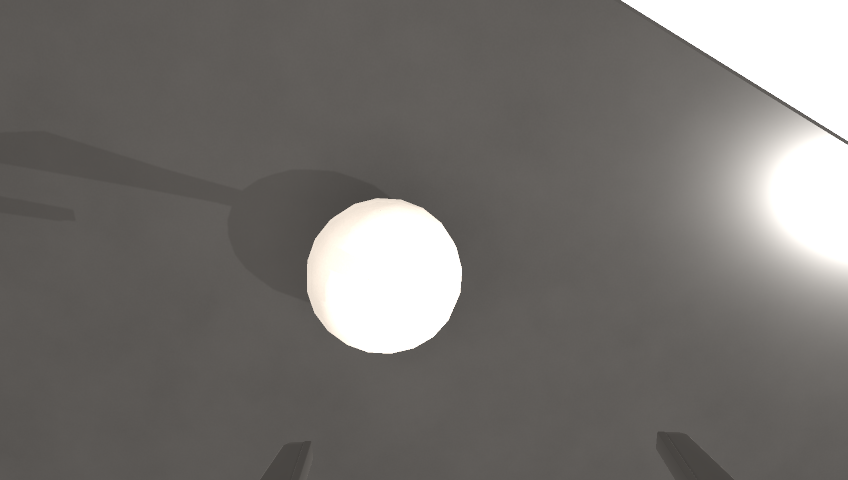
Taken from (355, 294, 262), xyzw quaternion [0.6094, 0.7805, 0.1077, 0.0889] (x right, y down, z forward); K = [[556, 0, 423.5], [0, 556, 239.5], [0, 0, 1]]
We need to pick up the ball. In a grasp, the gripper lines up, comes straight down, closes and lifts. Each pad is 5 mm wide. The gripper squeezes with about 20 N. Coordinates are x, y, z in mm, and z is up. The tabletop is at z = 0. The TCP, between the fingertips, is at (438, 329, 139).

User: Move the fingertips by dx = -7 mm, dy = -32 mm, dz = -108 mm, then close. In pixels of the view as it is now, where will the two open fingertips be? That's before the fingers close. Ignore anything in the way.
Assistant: (294, 263) and (495, 256)

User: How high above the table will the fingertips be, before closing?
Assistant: 31 mm

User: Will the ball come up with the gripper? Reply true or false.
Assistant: true
